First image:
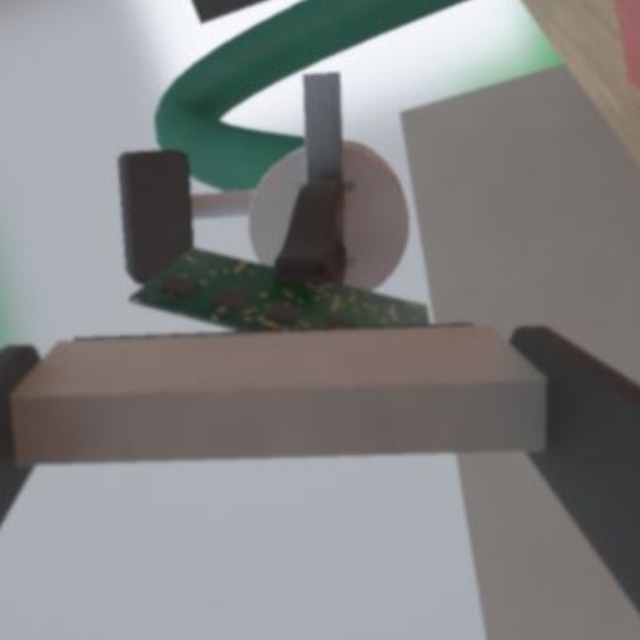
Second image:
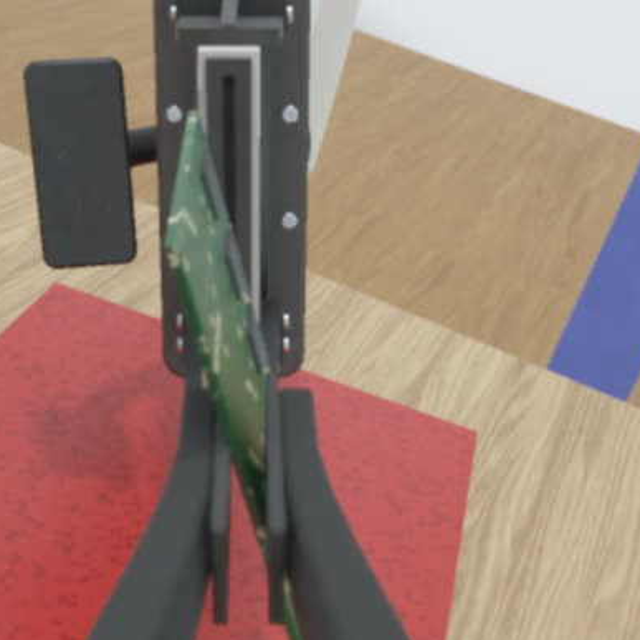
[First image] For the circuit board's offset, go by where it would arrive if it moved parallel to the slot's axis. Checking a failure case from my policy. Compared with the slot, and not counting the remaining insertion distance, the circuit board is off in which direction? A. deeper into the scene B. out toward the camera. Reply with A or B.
A
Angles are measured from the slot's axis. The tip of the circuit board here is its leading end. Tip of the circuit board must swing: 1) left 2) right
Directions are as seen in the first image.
2
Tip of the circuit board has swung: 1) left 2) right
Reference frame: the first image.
1
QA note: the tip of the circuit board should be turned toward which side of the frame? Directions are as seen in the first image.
Right
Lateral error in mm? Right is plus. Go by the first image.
1.7 mm
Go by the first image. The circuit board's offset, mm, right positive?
1.7 mm
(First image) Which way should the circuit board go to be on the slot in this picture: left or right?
left
